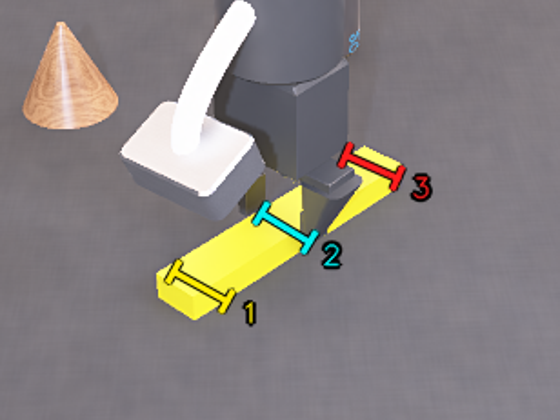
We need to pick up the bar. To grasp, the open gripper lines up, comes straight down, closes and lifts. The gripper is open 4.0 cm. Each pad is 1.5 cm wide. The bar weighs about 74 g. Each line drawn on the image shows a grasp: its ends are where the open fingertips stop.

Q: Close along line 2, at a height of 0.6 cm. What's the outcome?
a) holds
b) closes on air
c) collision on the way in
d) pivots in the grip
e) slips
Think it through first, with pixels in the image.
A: Open fingertips: [261, 213] and [309, 242]
Way in: clear.
The fingers overlap it by 1.0 cm from their tips.
Width at the pads: 2.9 cm
Once gripped, the pads press on it head-on.
Weight: about 74 g
Center of mass: [285, 227], 0.1 cm horizontally from the middle of where it's gripped
The pads can hold that.
Answer: a
